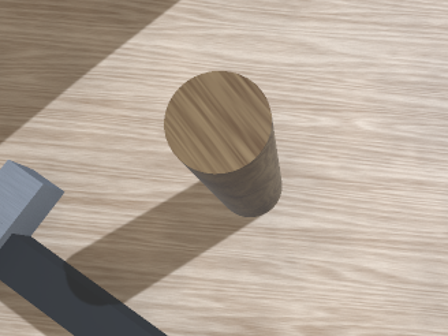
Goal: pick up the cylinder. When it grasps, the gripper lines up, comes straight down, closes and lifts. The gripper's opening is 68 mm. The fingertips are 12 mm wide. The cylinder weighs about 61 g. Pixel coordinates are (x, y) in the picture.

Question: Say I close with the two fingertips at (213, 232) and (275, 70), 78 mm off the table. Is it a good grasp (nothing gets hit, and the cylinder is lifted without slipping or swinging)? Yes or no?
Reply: Yes
